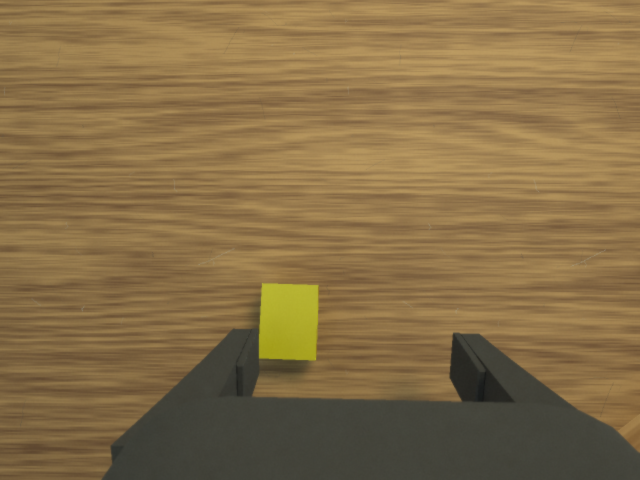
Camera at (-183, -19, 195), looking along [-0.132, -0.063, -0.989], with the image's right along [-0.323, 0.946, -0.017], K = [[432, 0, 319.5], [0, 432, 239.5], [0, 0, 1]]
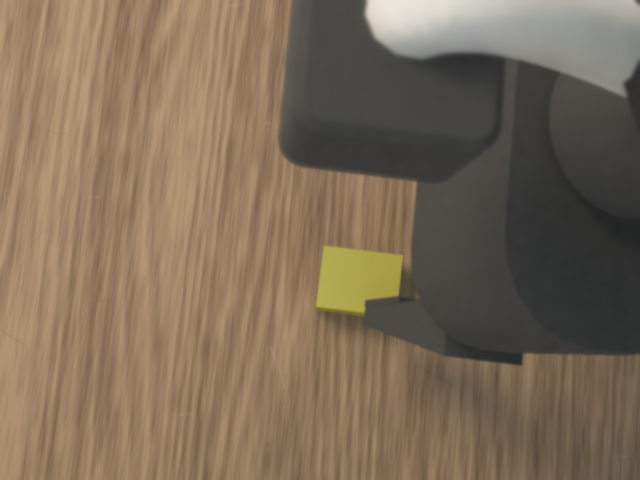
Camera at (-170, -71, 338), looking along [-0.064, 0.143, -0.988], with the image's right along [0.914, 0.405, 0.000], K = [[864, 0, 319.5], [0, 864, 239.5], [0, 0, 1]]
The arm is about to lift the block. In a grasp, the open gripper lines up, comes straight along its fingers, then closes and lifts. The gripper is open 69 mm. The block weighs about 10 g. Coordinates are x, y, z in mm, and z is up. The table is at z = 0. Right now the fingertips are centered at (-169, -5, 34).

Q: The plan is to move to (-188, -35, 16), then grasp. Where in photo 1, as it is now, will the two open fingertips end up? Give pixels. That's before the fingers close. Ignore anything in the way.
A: (212, 278) and (379, 281)

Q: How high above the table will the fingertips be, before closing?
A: 16 mm

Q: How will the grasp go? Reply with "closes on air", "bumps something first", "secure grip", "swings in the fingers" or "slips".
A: secure grip

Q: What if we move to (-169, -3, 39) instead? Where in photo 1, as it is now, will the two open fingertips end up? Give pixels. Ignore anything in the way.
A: (262, 354) and (460, 358)

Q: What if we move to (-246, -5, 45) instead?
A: (326, 149) and (519, 151)

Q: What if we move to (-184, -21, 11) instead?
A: (244, 298) and (407, 301)
